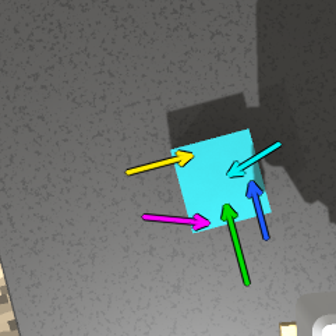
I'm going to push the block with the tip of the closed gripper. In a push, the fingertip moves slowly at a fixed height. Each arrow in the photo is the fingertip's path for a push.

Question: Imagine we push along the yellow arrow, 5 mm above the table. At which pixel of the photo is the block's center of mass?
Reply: (219, 180)

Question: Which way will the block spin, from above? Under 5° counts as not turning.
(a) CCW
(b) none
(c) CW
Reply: c
